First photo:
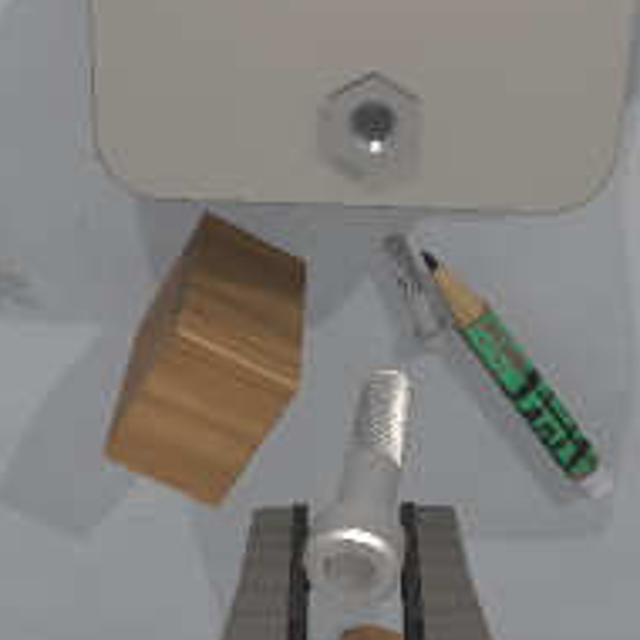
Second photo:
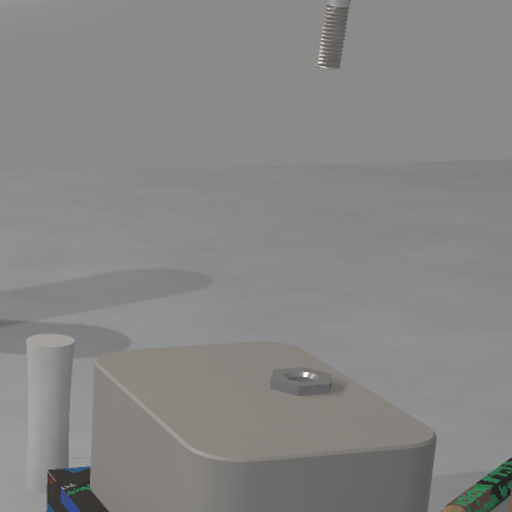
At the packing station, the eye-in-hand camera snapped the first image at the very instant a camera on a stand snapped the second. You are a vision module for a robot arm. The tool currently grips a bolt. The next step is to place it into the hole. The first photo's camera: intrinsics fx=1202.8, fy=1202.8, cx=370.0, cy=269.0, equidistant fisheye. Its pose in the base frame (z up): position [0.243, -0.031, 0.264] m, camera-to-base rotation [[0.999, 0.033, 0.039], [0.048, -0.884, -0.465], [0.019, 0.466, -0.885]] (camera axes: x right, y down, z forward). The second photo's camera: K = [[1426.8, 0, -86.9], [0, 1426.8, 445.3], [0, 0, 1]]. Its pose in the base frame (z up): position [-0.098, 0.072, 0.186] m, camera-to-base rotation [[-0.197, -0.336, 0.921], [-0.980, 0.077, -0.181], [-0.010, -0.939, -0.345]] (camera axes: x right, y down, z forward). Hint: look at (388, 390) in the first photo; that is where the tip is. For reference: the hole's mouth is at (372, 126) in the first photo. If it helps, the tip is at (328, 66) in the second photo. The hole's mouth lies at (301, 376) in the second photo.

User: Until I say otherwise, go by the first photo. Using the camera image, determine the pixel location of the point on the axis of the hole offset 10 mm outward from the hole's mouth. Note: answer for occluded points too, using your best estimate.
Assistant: (373, 147)

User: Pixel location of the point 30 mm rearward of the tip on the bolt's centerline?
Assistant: (352, 563)

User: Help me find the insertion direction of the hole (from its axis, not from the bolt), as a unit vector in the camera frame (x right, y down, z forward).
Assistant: [-0.02, -0.47, 0.88]

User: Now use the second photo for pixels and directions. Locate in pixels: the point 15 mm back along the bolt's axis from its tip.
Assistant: (337, 6)

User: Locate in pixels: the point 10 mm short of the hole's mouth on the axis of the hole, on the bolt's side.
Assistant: (304, 341)

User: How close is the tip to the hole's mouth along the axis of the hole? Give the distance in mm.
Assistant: 83.1 mm

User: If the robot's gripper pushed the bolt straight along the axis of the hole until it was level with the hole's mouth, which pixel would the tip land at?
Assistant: (301, 376)

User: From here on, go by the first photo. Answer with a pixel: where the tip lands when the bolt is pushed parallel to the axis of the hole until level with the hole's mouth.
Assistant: (372, 126)

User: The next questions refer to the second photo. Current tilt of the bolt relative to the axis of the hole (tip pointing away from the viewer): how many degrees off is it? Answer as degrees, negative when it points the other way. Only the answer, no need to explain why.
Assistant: 7

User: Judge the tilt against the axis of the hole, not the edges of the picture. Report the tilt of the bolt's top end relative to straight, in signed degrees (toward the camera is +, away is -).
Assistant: +7°
